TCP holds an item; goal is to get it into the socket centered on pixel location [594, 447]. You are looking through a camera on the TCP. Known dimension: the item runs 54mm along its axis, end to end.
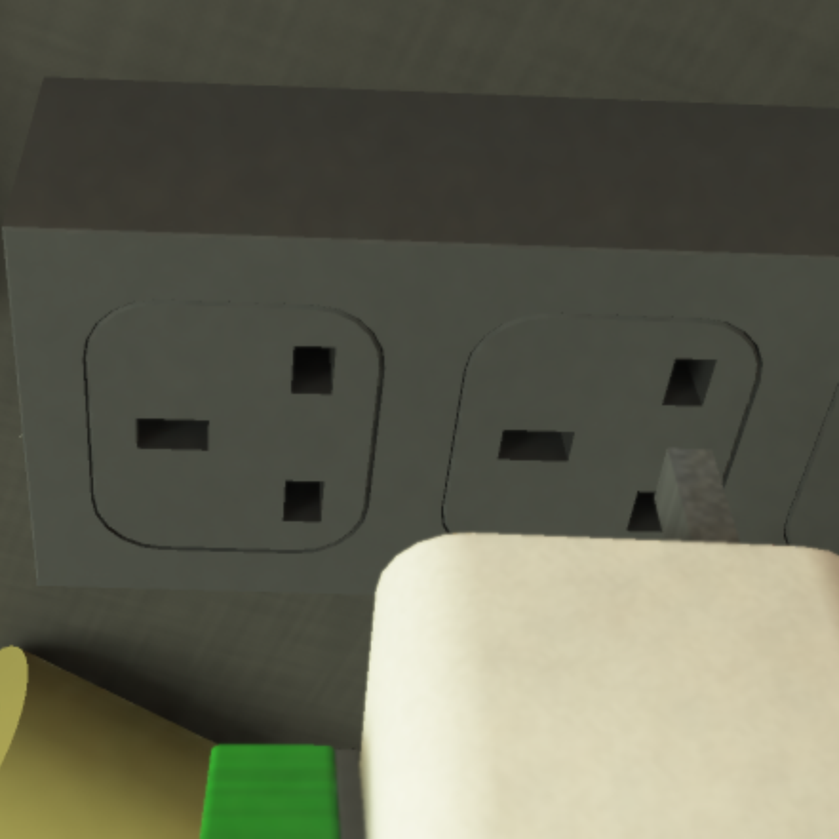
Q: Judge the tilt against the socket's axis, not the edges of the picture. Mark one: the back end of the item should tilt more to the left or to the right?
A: right

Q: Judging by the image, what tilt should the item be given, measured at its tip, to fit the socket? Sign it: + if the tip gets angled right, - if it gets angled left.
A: -2°

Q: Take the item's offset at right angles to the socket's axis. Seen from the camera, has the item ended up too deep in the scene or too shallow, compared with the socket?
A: Too shallow

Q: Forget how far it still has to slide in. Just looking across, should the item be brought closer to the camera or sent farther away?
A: farther away

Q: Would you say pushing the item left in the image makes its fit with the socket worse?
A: Yes

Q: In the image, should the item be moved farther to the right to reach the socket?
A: Yes

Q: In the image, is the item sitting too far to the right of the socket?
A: No
